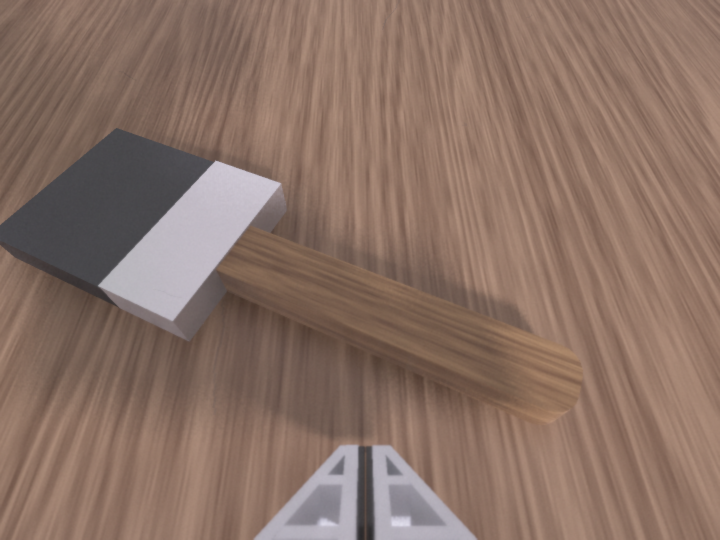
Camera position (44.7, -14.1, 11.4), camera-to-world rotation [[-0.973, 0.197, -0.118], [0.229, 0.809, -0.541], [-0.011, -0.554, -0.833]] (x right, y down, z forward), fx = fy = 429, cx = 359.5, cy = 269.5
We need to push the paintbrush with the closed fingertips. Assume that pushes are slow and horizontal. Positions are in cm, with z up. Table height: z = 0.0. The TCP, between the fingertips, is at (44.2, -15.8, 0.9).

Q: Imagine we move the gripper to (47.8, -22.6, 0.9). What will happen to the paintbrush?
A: It slides along with almost no turn.
